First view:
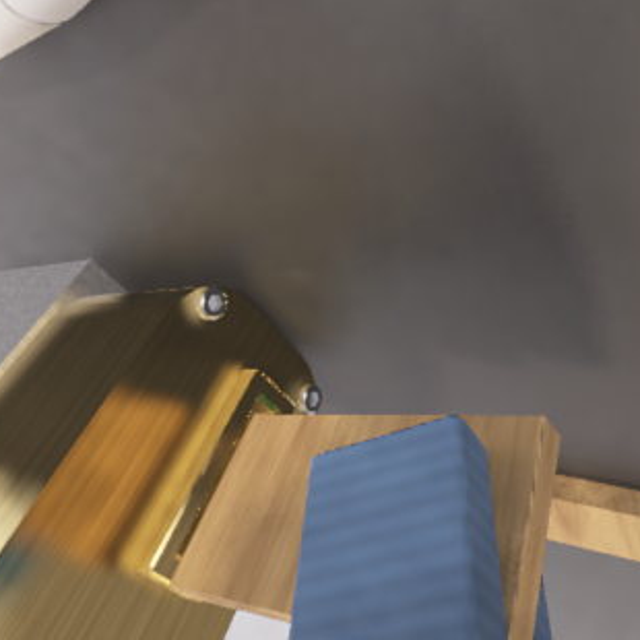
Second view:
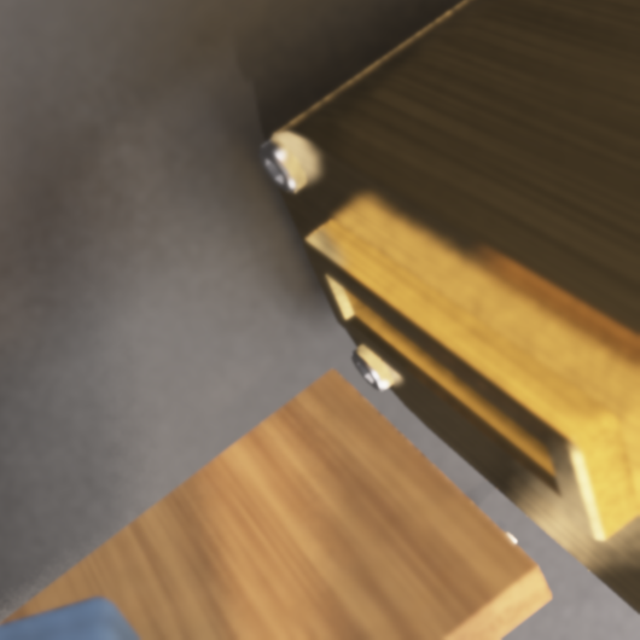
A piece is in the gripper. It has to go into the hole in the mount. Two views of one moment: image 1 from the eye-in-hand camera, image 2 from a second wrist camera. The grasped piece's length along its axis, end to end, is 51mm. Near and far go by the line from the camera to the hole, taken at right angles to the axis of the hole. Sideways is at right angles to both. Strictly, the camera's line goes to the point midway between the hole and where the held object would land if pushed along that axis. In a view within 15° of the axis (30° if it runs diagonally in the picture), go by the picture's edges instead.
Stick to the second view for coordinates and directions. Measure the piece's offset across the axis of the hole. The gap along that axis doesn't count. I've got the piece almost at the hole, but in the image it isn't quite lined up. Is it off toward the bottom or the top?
bottom
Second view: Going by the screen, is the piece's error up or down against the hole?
The error is down on the screen.
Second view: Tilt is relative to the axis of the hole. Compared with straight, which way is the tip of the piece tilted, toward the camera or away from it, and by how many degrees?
Toward the camera, 4°
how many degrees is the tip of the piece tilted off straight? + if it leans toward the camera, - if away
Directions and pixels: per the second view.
+4°
